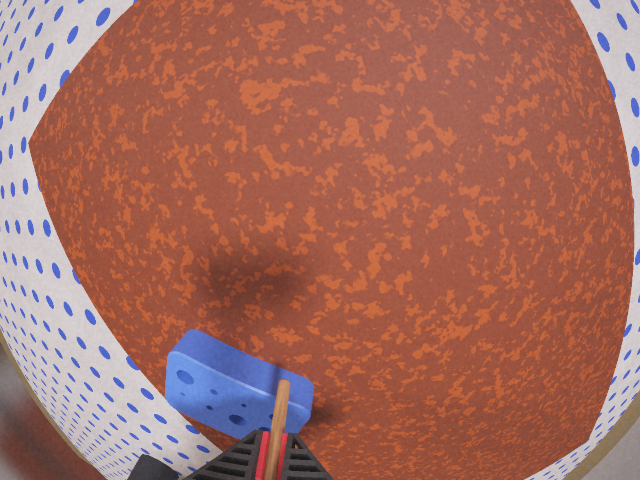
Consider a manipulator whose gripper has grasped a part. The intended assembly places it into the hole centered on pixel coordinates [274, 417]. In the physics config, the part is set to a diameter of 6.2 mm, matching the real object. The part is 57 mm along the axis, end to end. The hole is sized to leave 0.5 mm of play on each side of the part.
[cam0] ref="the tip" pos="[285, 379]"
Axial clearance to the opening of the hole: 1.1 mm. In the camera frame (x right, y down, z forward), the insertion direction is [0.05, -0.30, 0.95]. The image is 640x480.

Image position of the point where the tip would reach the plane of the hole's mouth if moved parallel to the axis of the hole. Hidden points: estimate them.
[285, 378]

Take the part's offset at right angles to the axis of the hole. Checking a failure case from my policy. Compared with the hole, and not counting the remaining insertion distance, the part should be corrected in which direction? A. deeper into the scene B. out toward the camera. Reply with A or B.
A

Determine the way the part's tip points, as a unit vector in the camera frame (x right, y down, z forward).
[0.00, -0.39, 0.92]

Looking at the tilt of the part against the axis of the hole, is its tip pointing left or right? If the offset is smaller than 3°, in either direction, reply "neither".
Left

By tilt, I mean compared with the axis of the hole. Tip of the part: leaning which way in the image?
Left

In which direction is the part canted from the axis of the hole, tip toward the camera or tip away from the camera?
Toward

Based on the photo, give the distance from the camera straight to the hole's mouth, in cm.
17.9 cm

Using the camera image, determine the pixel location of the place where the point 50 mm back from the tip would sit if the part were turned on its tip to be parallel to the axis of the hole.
[264, 462]

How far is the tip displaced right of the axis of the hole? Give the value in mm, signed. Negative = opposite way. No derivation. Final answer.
0

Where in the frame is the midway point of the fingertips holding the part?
[276, 435]

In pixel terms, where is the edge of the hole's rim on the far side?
[273, 420]

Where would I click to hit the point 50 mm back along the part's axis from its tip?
[272, 468]
